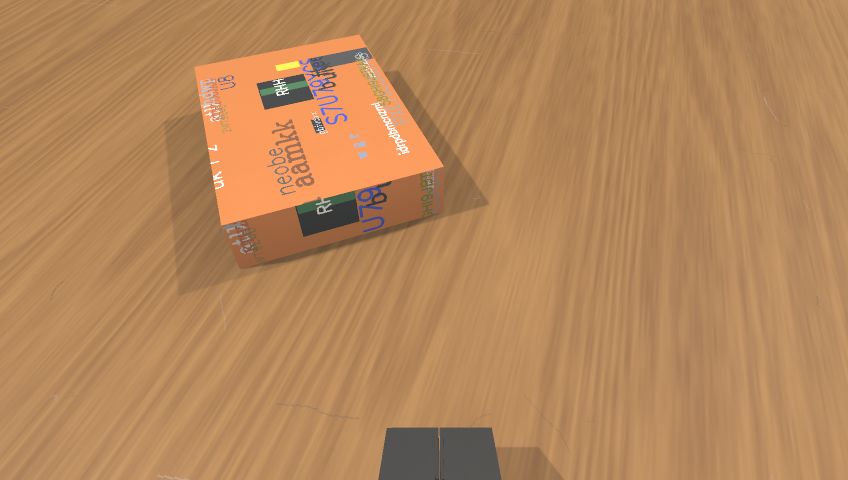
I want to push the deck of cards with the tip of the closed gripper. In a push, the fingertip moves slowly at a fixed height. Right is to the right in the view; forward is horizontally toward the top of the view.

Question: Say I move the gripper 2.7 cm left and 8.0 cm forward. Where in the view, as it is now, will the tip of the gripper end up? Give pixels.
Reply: [342, 189]

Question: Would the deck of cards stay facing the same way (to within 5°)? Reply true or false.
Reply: true

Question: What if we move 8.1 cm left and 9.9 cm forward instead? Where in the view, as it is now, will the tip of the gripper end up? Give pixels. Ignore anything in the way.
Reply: [183, 154]

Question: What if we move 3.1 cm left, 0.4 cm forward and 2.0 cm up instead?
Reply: [261, 390]
